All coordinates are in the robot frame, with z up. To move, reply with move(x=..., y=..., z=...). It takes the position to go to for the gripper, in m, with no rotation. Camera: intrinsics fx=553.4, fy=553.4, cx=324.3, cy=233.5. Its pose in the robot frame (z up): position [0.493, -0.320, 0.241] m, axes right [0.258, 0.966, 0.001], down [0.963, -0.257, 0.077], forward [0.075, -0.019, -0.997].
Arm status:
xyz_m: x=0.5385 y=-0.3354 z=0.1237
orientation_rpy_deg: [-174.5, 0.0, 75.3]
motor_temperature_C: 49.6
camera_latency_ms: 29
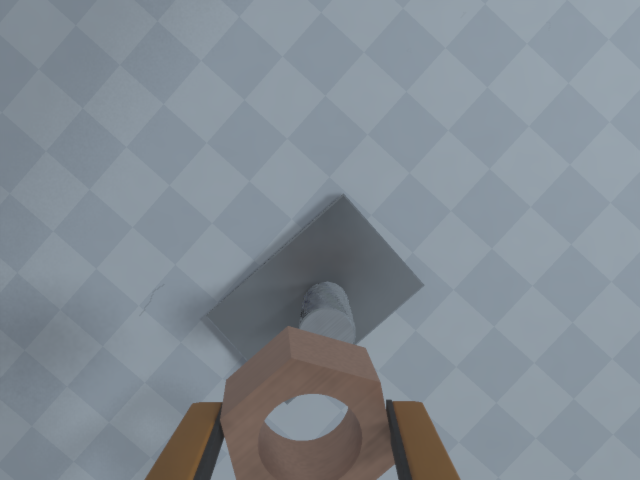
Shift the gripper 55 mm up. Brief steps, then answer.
Now at x=0.5385 y=-0.3354 z=0.1237
Move by x=0.0000 y=0.0000 z=0.0550
x: 0.5385 + 0.0000 = 0.5385
y: -0.3354 + 0.0000 = -0.3354
z: 0.1237 + 0.0550 = 0.1787
=> move(x=0.5385, y=-0.3354, z=0.1787)
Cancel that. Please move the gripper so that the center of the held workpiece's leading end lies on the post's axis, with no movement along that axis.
move(x=0.5402, y=-0.3304, z=0.1237)
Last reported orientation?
[-174.5, 0.0, 75.3]
